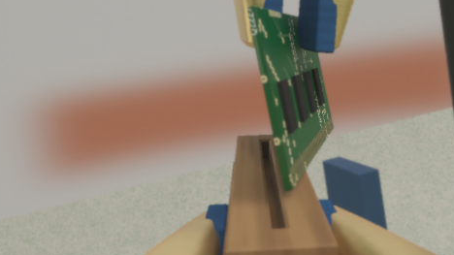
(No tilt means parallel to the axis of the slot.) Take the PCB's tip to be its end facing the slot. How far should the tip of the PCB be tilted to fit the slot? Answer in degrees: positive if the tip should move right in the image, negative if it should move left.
-10°

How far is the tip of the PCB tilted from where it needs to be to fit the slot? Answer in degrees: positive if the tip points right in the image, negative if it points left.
+10°

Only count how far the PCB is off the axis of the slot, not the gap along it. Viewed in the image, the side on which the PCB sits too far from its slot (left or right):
Right

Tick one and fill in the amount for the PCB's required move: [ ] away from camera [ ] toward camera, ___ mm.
Toward camera, 10.3 mm

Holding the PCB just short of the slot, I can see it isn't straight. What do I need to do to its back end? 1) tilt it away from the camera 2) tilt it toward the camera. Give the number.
2
